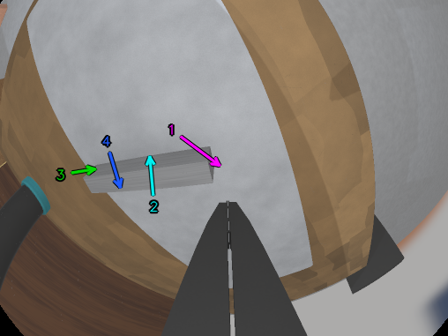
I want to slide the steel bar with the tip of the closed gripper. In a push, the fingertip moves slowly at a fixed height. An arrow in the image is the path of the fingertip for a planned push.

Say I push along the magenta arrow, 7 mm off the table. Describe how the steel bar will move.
It slides, and turns clockwise by about 15° (seen from above).
